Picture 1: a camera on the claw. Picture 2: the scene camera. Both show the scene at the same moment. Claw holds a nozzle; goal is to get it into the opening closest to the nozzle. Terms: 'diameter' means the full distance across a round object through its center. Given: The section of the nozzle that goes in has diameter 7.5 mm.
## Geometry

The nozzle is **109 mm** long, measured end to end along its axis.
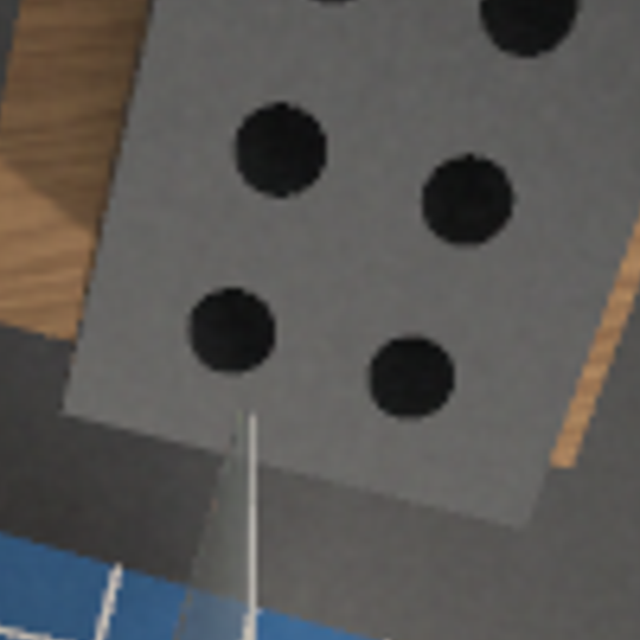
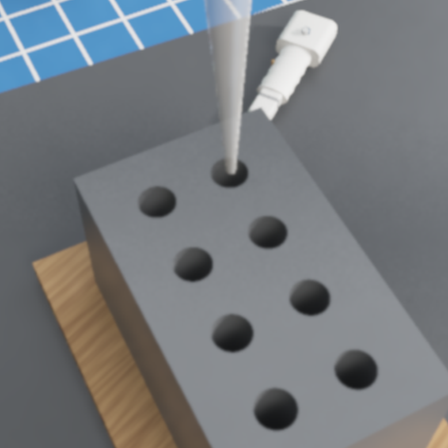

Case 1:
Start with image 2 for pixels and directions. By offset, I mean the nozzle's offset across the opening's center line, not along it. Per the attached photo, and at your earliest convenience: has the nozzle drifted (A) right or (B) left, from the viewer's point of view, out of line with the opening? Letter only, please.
B

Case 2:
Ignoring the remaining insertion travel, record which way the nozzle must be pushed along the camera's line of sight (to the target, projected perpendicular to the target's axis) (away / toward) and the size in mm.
Away, 2 mm

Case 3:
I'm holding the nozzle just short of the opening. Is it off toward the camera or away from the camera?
It's off toward the camera.
